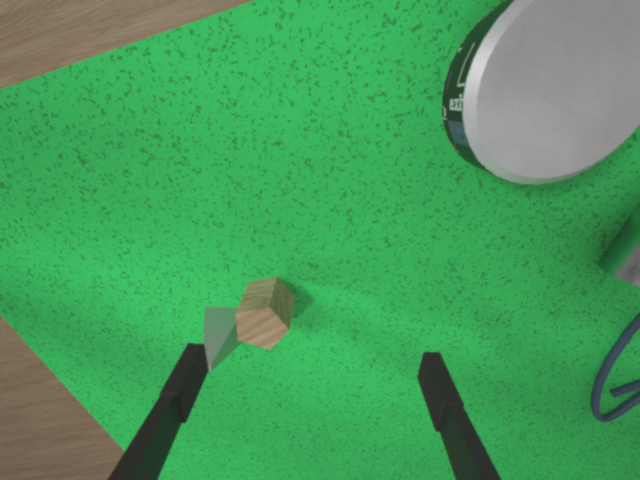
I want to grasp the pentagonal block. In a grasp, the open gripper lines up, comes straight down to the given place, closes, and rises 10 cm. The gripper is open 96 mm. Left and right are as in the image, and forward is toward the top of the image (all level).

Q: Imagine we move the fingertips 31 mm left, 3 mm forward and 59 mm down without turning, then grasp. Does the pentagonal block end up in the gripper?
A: No.
